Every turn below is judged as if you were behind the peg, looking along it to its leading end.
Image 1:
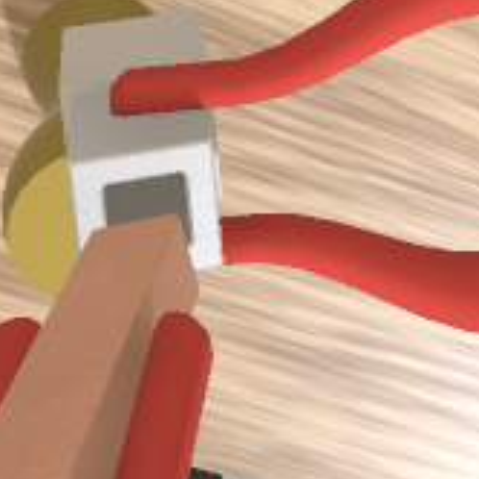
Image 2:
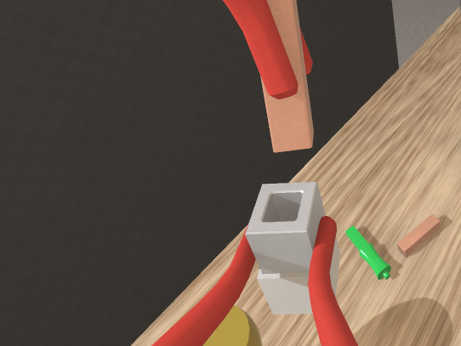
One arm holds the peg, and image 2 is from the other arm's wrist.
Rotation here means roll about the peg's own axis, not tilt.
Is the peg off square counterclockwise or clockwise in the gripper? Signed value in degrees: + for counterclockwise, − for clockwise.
+9.7
